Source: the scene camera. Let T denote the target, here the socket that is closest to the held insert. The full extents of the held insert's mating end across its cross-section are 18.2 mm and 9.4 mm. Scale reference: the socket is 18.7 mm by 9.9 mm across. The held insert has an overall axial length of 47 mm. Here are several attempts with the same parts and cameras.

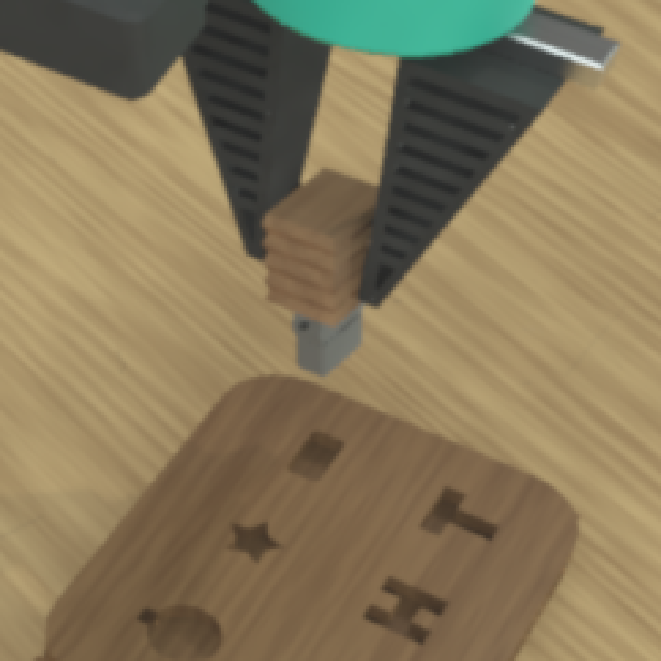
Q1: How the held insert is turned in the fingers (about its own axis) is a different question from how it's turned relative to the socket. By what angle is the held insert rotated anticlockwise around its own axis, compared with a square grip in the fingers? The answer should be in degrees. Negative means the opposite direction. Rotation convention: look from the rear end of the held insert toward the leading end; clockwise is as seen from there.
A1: -10

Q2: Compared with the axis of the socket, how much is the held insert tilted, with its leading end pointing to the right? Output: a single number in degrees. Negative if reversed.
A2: 10

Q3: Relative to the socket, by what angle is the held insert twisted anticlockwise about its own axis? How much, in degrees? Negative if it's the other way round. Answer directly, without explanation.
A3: -10
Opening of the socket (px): [315, 455]
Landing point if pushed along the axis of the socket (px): [312, 435]
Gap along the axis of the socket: 29 mm

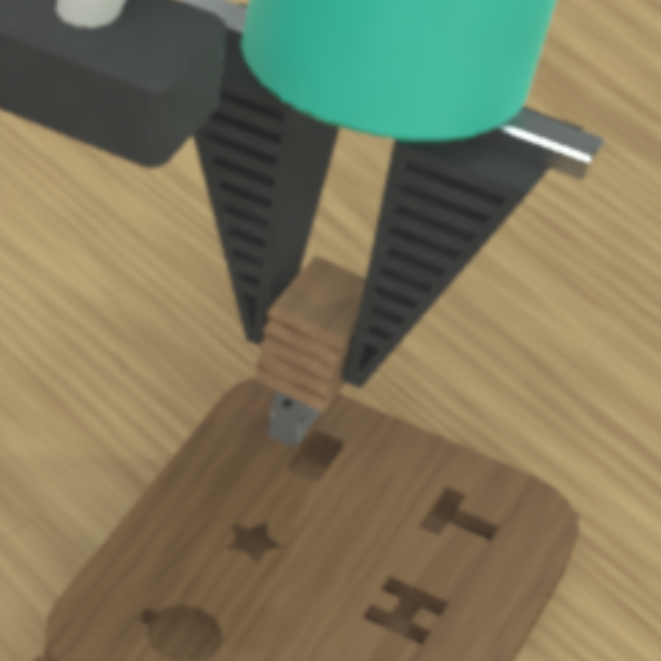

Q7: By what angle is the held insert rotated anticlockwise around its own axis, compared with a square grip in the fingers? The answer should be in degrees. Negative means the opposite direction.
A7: 0

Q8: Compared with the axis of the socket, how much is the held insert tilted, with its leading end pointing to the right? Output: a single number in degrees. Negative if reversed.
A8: -3

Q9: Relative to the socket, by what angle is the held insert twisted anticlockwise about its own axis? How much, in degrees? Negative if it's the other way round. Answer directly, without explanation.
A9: 0
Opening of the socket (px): [315, 455]
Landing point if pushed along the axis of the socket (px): [293, 424]
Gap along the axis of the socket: 0 mm

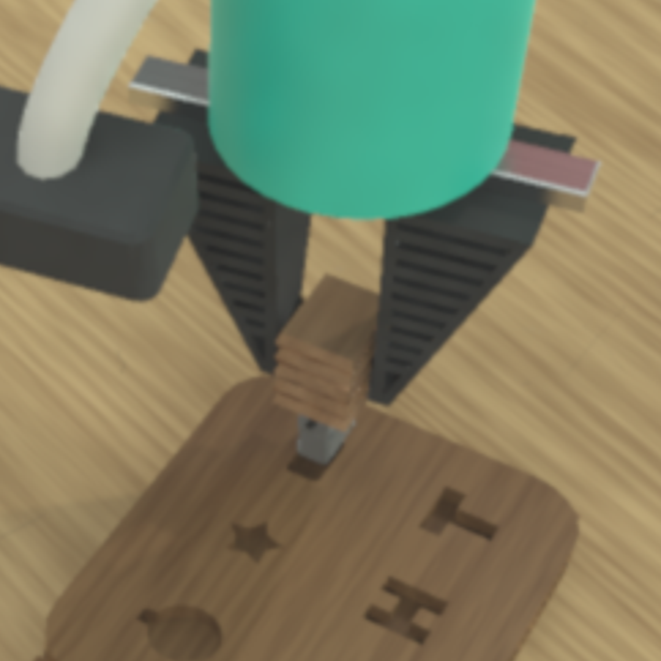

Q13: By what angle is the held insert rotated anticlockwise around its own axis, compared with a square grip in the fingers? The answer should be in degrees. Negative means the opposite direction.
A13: -9

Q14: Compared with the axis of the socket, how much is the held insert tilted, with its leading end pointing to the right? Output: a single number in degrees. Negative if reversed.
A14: 4

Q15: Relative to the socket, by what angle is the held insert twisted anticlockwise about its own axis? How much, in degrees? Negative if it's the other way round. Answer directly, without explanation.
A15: -1
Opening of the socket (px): [315, 455]
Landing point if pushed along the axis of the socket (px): [324, 444]
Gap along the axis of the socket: 2 mm

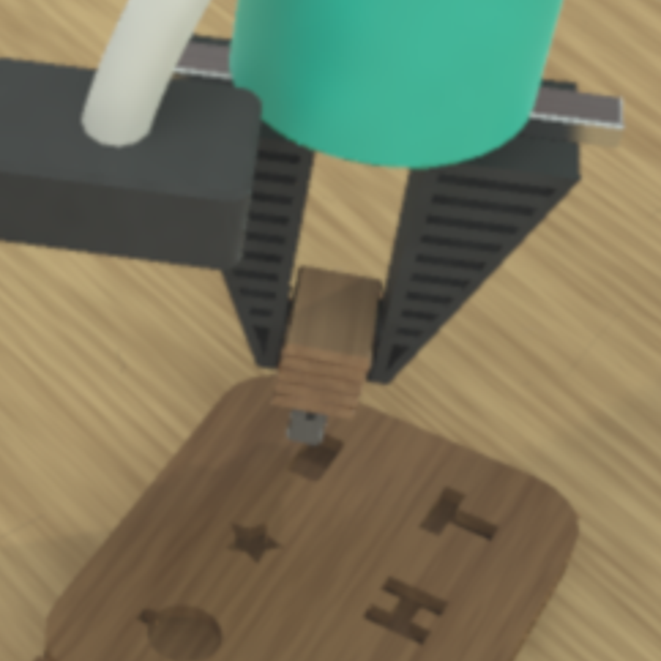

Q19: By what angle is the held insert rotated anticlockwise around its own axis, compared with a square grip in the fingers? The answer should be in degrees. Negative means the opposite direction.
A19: -3

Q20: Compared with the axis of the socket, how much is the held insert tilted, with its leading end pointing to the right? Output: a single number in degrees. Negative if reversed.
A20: -2

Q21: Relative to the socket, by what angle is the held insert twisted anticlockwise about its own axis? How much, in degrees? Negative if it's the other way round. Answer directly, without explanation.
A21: 20
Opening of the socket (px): [315, 455]
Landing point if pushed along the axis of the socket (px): [300, 449]
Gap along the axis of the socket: 12 mm

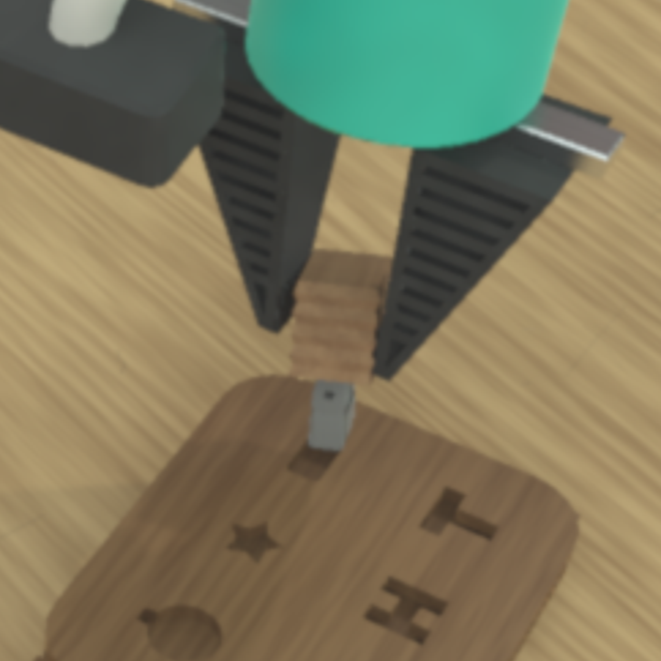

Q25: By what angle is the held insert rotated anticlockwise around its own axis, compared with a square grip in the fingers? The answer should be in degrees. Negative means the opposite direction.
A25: 13

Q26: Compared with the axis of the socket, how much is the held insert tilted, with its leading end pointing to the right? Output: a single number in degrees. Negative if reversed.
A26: 6

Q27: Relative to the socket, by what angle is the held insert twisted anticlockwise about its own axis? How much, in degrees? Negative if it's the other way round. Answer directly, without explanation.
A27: 14
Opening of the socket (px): [315, 455]
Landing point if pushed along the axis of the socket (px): [323, 465]
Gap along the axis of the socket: 11 mm

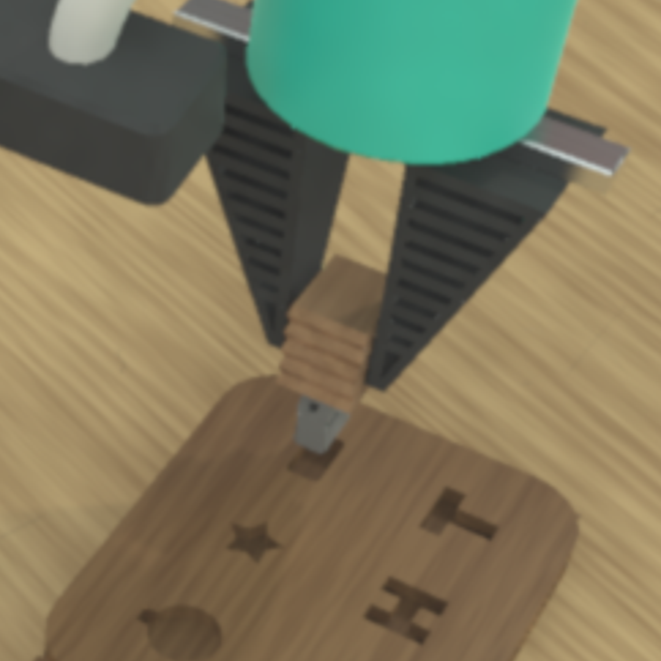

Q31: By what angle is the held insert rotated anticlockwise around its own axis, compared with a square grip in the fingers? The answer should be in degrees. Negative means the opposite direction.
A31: 0

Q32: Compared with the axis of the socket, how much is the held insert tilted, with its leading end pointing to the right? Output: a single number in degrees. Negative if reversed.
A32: 0

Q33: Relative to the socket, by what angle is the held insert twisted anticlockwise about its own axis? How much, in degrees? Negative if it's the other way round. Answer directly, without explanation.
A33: 0
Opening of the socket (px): [315, 455]
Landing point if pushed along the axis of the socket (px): [315, 455]
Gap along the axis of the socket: 10 mm

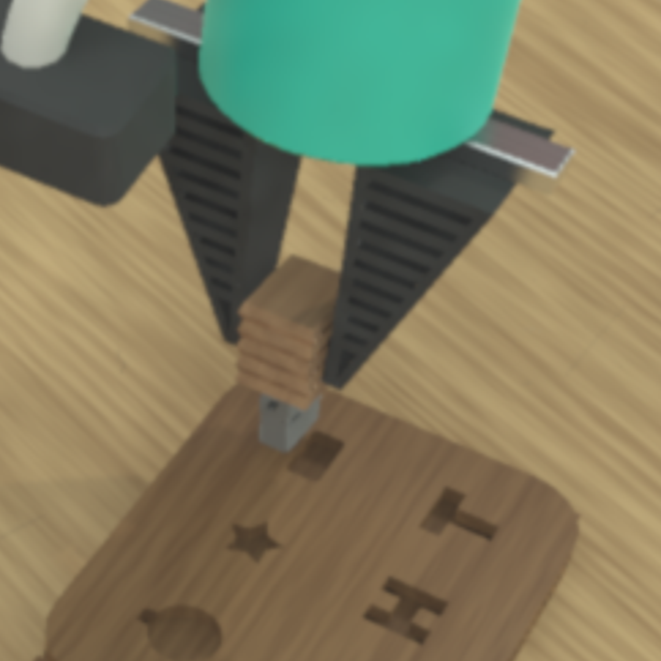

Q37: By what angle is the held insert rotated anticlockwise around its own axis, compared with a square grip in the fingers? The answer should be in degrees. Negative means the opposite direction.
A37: -4

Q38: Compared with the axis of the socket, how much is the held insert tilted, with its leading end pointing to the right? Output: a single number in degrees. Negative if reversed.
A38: 4

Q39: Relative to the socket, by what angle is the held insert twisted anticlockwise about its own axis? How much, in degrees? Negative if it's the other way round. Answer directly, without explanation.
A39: -4
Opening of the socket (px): [315, 455]
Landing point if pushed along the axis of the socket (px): [286, 441]
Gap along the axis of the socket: 5 mm

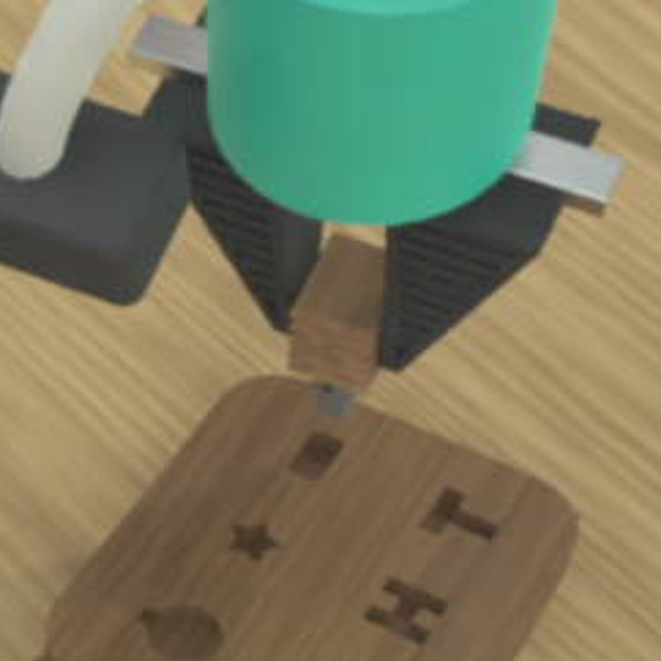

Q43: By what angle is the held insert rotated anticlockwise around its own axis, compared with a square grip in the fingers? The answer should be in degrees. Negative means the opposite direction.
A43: 0

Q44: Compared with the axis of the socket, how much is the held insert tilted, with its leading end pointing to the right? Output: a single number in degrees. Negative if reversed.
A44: 4

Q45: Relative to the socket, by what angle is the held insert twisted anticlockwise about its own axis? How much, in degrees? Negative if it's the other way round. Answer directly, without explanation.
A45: 4
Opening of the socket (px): [315, 455]
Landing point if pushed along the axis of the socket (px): [326, 460]
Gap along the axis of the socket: 26 mm
